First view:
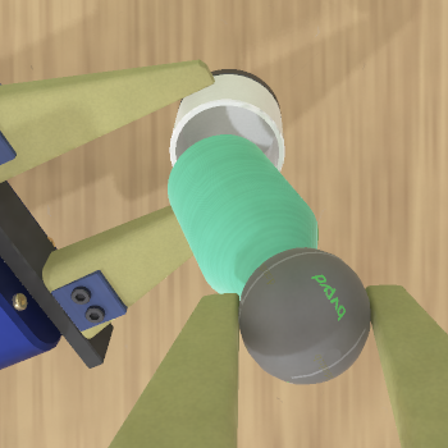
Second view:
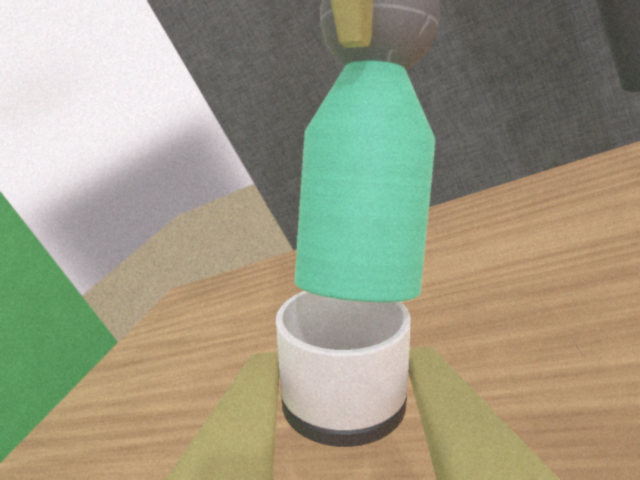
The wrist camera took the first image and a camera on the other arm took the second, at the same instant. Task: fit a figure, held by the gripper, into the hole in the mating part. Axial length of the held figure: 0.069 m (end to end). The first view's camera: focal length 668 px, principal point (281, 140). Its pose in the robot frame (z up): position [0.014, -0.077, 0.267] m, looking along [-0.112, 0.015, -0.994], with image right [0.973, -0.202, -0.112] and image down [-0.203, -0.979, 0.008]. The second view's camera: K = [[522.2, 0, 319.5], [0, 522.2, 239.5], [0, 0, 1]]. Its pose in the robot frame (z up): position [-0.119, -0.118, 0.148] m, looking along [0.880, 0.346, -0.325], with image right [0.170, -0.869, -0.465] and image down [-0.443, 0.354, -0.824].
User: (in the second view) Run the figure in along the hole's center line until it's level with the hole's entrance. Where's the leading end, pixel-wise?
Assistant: (357, 322)

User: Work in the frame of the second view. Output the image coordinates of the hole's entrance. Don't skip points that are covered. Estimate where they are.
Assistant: (342, 314)

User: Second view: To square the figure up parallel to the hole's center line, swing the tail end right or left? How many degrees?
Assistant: Left, 5 degrees

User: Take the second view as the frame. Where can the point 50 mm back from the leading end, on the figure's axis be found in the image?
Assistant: (376, 50)

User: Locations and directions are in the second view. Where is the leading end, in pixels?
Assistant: (357, 288)

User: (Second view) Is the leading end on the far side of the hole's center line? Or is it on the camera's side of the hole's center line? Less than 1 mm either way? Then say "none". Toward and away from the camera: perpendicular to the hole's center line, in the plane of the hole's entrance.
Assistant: Camera's side

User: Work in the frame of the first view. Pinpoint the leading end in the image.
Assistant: (219, 182)

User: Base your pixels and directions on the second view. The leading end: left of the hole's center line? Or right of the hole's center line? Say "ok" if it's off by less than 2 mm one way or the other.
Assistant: Right

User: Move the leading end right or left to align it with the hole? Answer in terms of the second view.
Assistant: Left

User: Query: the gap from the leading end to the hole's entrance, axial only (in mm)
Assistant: 8.5 mm

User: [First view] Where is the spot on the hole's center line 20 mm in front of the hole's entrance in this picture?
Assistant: (225, 190)

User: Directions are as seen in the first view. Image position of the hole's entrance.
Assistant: (227, 153)

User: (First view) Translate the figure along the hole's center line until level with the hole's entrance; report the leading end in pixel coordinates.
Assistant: (220, 167)

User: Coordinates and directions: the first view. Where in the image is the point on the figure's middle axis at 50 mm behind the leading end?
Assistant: (290, 293)

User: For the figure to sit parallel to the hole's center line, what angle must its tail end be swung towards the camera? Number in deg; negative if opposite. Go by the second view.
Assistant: +18

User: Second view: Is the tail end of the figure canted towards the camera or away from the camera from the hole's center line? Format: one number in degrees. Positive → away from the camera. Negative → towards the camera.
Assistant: +18

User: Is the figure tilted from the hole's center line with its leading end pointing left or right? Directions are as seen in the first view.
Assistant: Left
